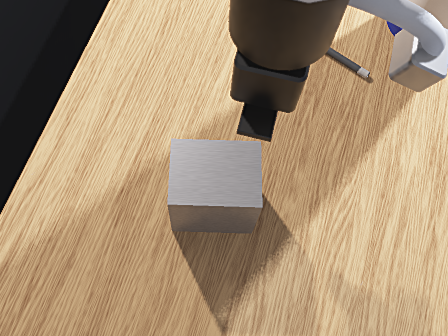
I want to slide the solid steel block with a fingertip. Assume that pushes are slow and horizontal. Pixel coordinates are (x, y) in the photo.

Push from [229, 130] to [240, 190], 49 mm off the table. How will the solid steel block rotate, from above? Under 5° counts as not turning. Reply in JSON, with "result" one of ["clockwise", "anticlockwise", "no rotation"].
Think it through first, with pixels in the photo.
In the photo, it goes mostly down.
The center of mass is at [213, 189].
The push's line passes right of the center of mass.
Pushing down, right of the center of mass, turns it clockwise.
Answer: {"result": "clockwise"}
